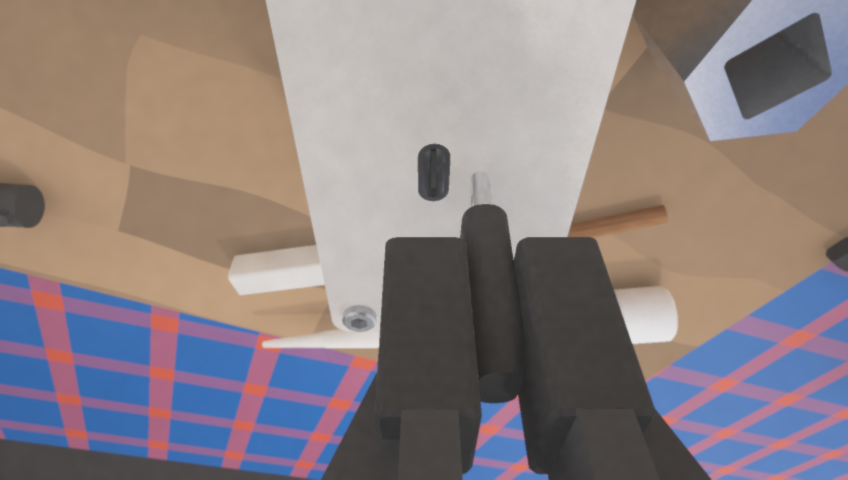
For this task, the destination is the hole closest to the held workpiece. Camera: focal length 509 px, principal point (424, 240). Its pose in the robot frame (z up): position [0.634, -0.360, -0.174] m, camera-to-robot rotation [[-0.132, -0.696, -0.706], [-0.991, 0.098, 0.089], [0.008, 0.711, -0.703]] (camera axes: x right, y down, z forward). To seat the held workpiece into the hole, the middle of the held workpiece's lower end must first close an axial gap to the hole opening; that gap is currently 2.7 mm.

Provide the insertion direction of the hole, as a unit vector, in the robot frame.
[0.00, 0.00, -1.00]
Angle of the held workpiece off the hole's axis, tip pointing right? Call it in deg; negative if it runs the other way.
1
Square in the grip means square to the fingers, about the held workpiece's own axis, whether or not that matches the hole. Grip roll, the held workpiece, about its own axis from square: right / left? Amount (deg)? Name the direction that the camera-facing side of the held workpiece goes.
0 degrees
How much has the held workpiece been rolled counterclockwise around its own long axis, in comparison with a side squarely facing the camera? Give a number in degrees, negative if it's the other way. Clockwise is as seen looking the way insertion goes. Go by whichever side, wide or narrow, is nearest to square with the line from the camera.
-9
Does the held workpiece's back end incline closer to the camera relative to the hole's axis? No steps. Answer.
no
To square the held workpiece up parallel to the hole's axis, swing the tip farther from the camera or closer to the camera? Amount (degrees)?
farther, 6 degrees
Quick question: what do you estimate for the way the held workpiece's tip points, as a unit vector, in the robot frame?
[0.10, -0.01, -1.00]
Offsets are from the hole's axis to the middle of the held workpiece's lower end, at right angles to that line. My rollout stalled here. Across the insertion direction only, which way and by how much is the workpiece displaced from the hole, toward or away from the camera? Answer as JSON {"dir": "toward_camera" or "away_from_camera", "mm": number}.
{"dir": "away_from_camera", "mm": 1.8}
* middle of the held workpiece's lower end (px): (478, 191)
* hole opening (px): (433, 173)
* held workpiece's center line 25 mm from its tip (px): (494, 352)
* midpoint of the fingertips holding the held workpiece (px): (486, 275)
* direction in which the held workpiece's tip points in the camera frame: [-0.01, -0.78, 0.63]
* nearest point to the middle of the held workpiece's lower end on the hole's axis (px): (434, 185)
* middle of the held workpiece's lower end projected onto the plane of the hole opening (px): (476, 179)
